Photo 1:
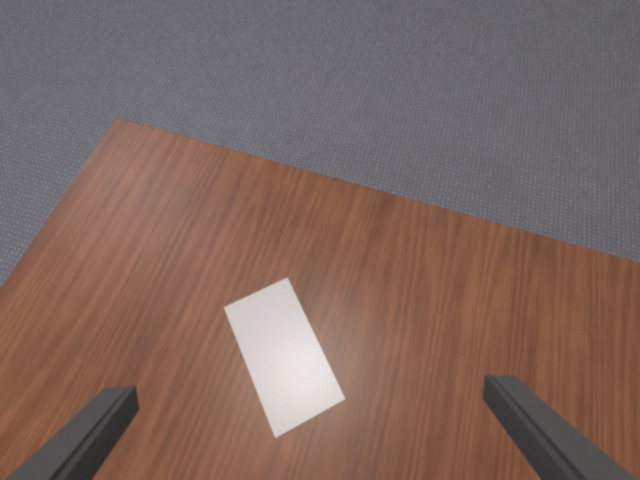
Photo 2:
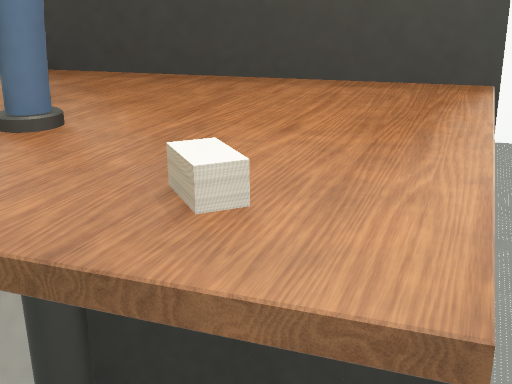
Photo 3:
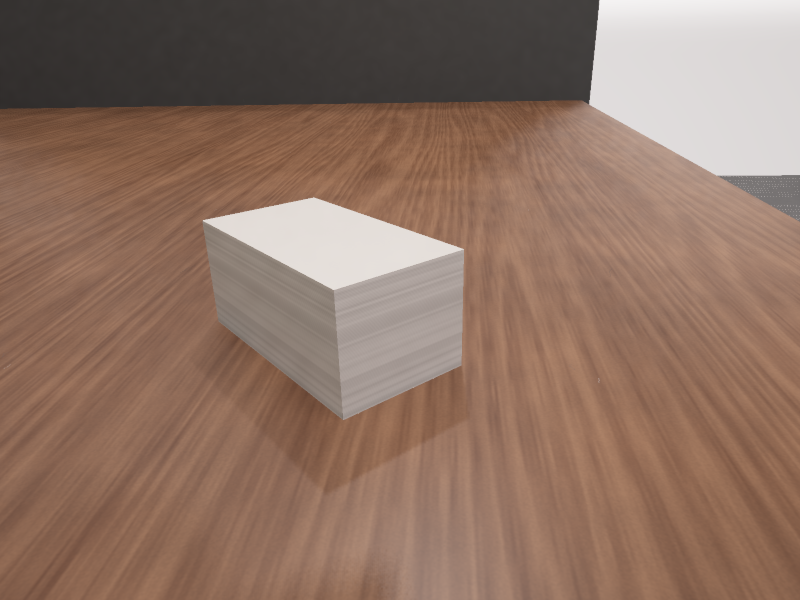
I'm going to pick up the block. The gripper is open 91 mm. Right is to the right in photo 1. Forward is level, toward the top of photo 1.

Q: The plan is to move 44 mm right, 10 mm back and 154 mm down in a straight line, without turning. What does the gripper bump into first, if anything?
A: The block
